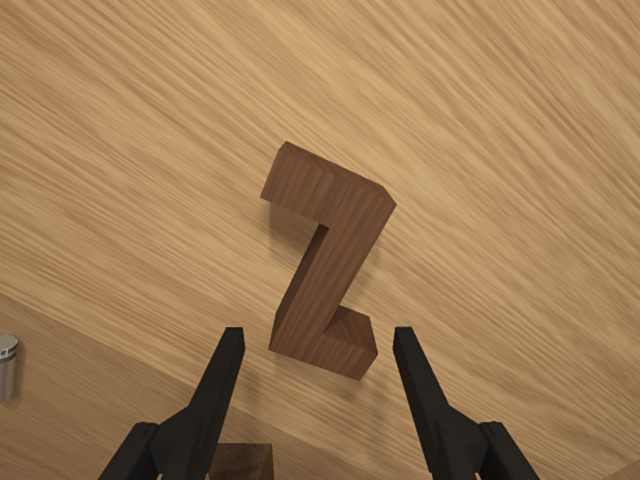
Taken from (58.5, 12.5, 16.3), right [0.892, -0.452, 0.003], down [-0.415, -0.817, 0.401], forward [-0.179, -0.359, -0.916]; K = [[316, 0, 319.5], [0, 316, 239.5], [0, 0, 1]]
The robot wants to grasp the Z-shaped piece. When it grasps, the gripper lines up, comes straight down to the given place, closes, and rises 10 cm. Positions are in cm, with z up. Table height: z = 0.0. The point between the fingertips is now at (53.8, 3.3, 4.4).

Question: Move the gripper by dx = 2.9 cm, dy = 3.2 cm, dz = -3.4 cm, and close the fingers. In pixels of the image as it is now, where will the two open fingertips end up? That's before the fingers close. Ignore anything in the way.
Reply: (273, 231) and (409, 231)

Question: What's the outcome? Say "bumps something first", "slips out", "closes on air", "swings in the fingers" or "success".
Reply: success
